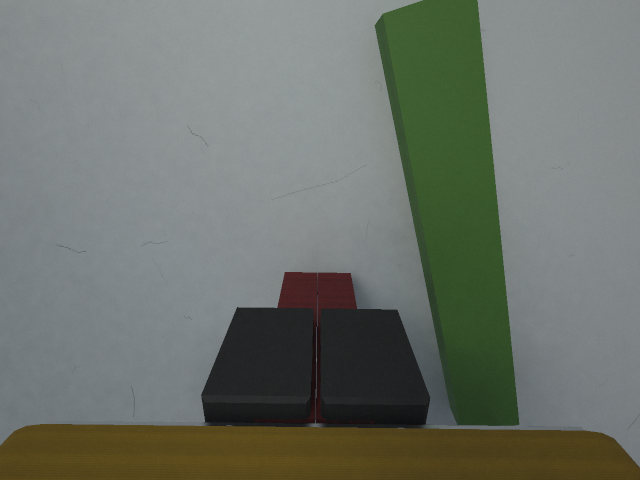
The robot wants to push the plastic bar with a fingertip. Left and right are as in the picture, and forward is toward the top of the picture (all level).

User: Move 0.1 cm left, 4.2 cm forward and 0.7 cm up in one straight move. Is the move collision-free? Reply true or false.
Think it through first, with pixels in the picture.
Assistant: Path of the gripper's tip: [317, 295] to [313, 202]
Height above the table: 0.9 cm to 1.6 cm
Nothing is in the way.
Answer: true

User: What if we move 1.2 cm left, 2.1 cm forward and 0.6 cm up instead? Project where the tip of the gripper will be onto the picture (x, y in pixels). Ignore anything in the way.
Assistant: [286, 254]

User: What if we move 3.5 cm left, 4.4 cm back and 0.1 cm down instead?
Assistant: [243, 377]
